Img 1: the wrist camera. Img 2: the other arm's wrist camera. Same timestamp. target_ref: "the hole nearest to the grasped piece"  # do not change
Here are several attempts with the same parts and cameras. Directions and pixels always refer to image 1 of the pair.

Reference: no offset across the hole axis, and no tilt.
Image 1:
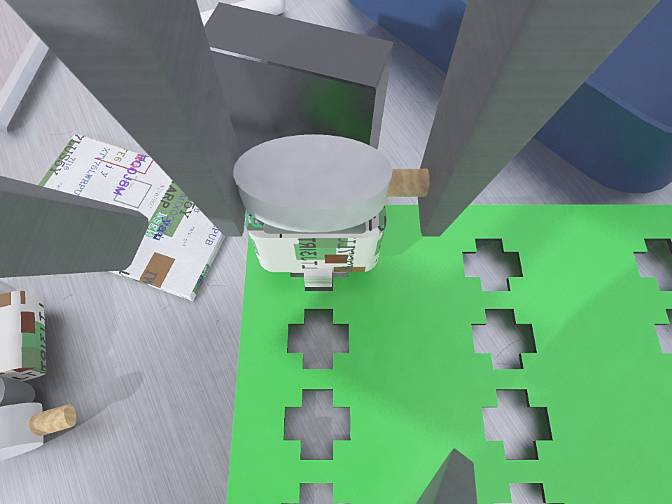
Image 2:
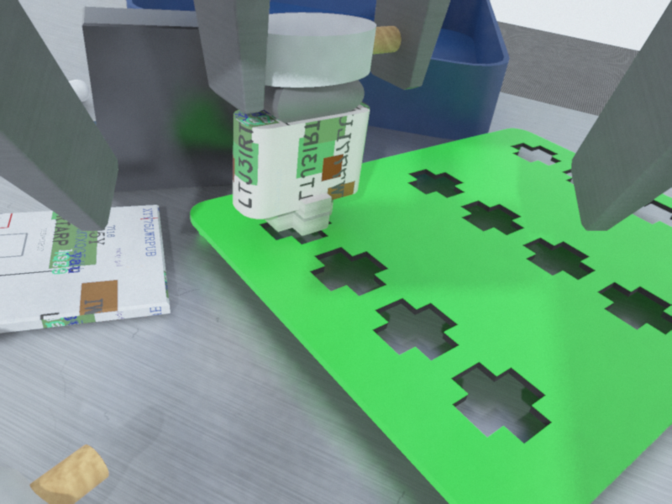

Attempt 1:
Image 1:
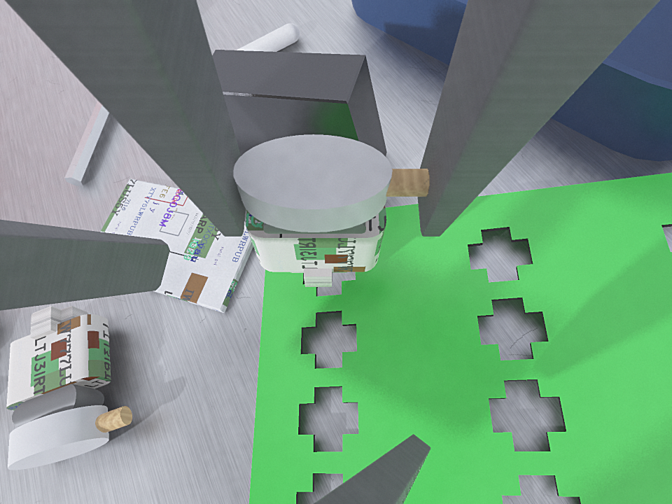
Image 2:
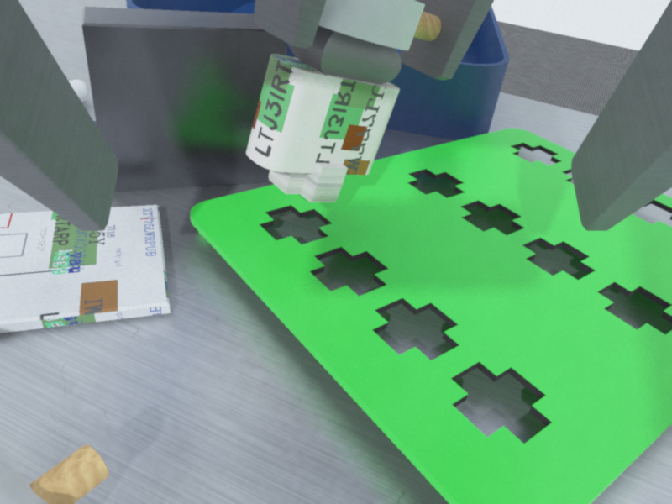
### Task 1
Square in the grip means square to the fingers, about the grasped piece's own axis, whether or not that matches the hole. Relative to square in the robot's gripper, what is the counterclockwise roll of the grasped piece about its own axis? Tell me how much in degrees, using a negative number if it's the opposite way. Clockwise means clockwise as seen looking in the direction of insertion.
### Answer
0

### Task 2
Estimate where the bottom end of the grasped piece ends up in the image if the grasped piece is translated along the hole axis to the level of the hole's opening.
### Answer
(328, 275)

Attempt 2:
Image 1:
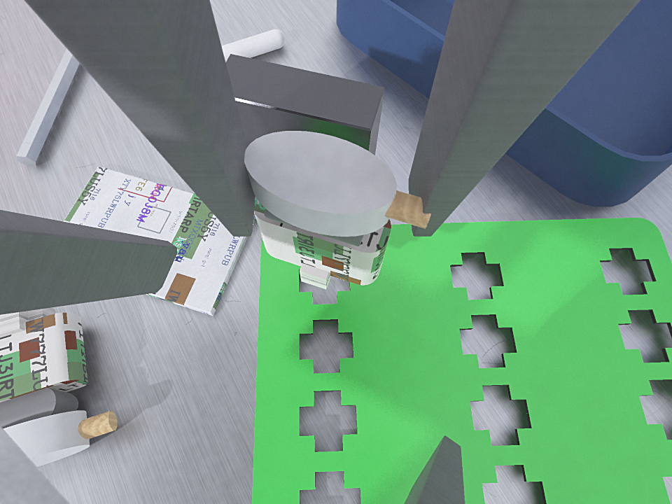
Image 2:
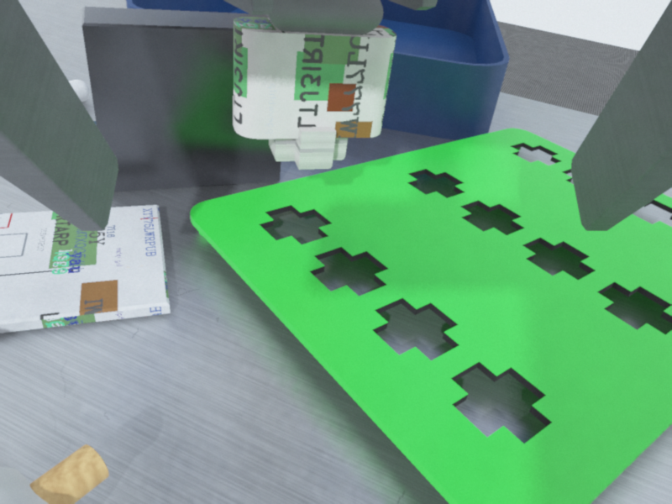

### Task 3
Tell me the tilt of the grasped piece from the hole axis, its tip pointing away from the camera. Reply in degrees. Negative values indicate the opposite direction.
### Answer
0

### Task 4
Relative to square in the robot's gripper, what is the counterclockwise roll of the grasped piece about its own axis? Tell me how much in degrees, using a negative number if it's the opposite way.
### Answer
-19

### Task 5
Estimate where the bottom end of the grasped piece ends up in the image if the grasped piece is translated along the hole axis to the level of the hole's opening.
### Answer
(324, 285)
